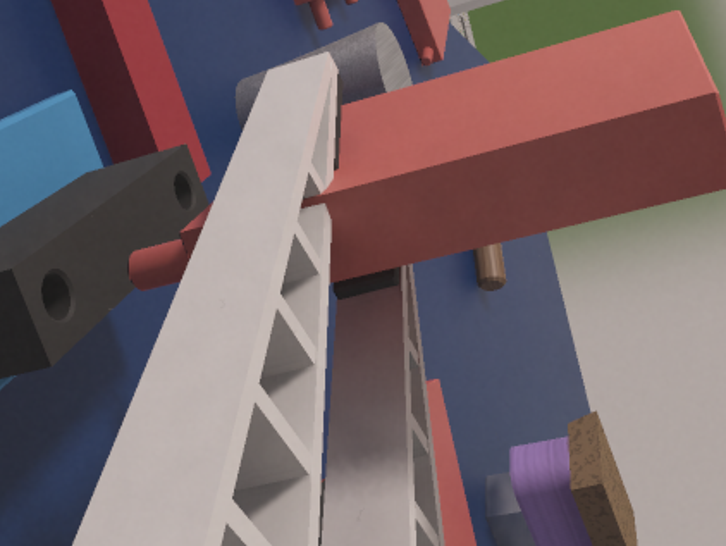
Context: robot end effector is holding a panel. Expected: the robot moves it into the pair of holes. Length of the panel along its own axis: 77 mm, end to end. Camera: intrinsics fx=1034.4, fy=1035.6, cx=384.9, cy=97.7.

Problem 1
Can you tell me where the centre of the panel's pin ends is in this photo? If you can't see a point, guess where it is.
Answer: [198, 214]
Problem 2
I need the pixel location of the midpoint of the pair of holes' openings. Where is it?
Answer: [130, 236]
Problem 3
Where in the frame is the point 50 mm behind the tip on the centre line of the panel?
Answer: [514, 130]
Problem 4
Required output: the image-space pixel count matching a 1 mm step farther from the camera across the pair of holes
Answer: 3.4
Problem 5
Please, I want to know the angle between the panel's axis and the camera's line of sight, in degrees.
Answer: 63 deg
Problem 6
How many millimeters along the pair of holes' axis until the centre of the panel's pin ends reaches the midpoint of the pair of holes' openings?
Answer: 12.0 mm
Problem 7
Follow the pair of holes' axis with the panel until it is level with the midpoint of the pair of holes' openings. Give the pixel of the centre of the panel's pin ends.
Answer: [130, 233]
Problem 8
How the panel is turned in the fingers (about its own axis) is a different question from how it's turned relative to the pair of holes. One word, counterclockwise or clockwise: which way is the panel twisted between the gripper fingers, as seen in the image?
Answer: clockwise
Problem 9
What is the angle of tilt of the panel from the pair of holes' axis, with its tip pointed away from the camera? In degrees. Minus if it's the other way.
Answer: 0
